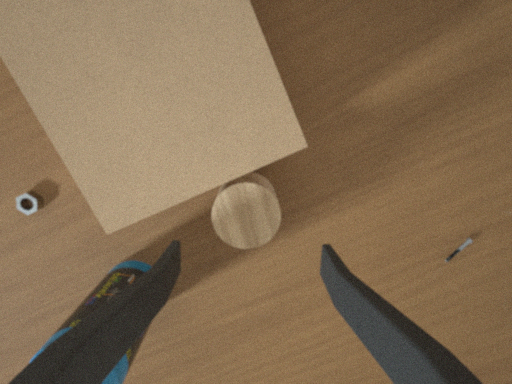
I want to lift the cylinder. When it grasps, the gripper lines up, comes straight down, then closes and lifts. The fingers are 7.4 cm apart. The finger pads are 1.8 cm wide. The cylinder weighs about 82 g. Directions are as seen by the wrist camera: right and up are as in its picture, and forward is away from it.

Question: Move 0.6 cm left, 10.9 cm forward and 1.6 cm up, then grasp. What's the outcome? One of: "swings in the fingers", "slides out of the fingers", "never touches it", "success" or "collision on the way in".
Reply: success

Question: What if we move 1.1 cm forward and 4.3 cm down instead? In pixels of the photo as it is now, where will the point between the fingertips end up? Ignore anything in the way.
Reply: (251, 329)

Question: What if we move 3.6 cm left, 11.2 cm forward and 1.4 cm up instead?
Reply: (212, 215)

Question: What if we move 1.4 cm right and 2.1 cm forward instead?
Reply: (274, 250)
